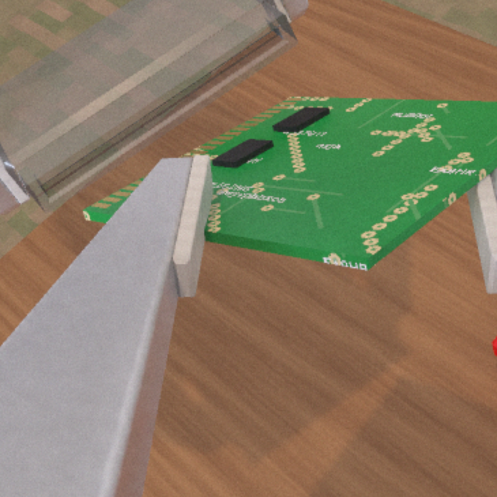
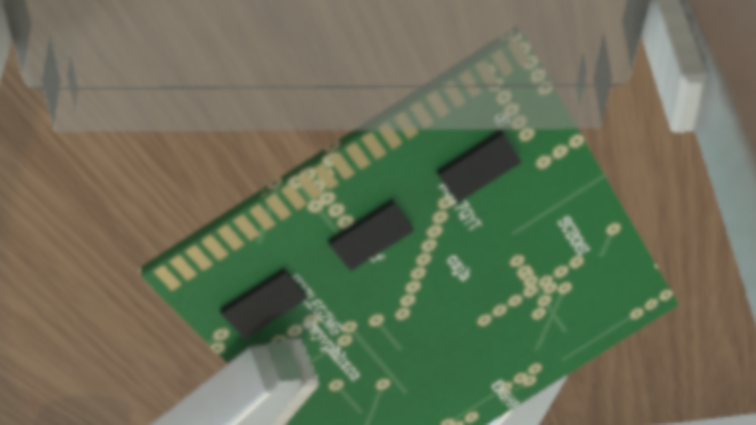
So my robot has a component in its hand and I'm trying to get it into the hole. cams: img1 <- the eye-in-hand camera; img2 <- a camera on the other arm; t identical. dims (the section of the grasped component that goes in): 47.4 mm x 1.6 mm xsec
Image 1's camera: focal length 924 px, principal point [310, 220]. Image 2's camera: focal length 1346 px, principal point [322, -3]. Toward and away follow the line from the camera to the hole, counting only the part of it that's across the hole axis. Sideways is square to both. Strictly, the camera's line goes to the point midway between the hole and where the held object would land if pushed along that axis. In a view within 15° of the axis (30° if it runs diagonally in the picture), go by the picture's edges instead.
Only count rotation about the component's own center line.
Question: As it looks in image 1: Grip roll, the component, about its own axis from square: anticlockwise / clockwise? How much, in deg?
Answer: 17° anticlockwise

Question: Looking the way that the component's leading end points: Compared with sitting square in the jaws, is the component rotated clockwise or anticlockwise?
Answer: Anticlockwise

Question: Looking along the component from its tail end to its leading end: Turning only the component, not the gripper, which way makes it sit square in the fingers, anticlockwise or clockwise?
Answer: Clockwise
